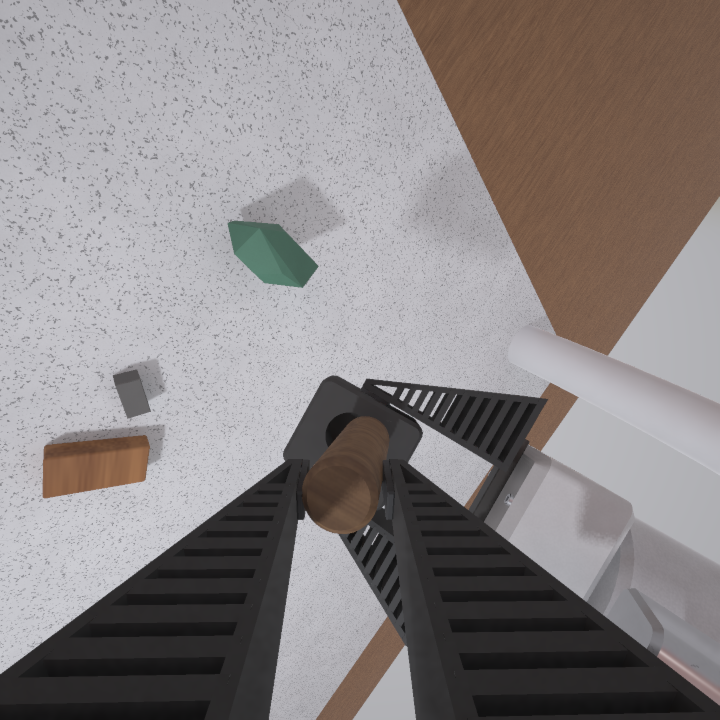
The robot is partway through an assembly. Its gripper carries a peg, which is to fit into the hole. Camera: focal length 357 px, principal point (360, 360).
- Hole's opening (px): (348, 436)
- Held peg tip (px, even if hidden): (366, 438)
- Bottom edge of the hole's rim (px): (348, 459)
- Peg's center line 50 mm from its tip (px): (349, 474)
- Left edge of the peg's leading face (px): (347, 438)
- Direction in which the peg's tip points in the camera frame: [0.13, -0.01, 0.99]
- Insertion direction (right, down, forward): [0.03, -0.02, 1.00]
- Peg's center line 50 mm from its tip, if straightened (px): (364, 475)
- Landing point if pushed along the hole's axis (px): (366, 436)
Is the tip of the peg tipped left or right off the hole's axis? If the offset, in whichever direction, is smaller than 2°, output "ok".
Right
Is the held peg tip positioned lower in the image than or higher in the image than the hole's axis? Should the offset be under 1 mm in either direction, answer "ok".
ok
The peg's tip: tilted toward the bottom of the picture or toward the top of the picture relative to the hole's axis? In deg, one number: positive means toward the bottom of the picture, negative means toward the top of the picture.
0
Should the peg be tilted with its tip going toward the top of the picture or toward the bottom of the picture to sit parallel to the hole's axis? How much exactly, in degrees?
0°
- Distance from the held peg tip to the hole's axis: 8 mm
